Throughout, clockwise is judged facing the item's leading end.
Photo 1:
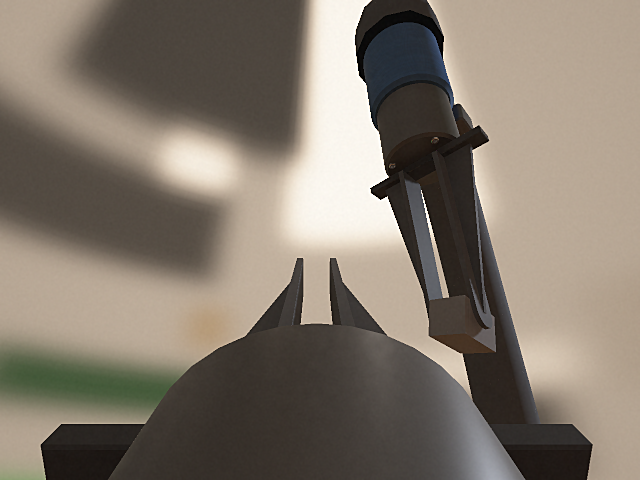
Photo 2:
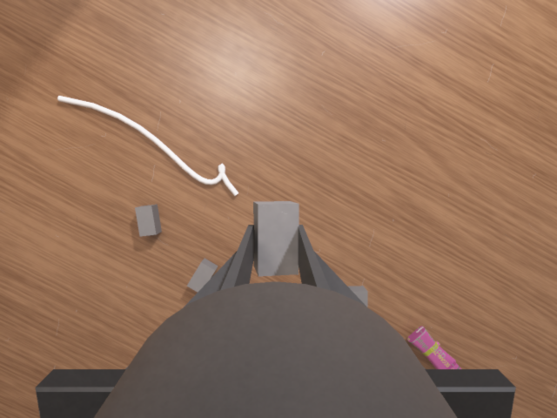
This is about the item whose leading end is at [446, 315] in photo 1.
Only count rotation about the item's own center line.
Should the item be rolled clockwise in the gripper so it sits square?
no

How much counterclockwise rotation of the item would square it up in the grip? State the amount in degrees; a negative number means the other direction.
10
